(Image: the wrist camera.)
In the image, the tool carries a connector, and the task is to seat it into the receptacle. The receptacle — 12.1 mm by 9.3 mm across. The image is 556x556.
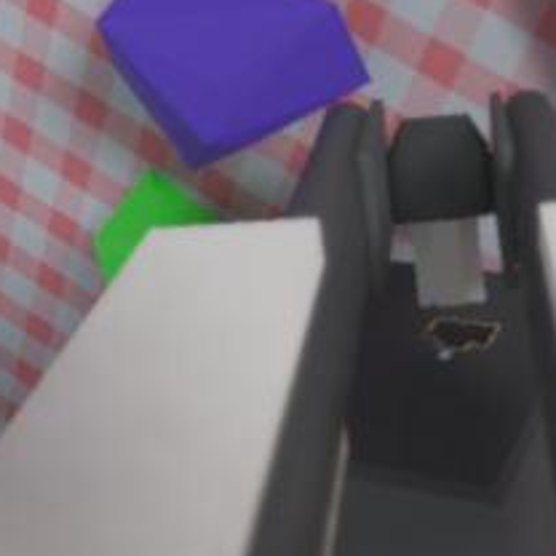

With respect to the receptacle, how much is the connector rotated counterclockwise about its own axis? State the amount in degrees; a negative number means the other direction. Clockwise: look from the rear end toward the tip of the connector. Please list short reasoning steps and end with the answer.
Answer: Across its tip, its midline runs from (420, 302) to (485, 297)
Matched to the receptacle, that would run from (423, 300) to (483, 299)
So it's rolled about 21° counterclockwise
Answer: 21
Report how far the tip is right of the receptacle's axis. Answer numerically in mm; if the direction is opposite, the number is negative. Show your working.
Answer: Tip at (452, 299), receptacle at (461, 331)
Gap along the axis ≈ 8.3 mm
Pushed straight in, it lands at (455, 340)
Its miss has a component of 6.2 px left
Scale that way ≈ 5.44 px/mm
Offset = 6.2 / 5.44 = 1.1 mm
Answer: -1.1
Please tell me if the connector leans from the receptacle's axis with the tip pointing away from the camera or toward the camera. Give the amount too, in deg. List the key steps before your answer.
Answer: If it were straight, the connector would be seen about 62° from end-on
It's seen about 79° from end-on
Its rear end leans 79 - 62 = 17° away from the camera, so its tip points toward the camera
Answer: 17° toward
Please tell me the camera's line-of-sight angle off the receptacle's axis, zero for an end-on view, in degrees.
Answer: 60
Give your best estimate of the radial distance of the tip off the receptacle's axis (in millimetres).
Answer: 3.1
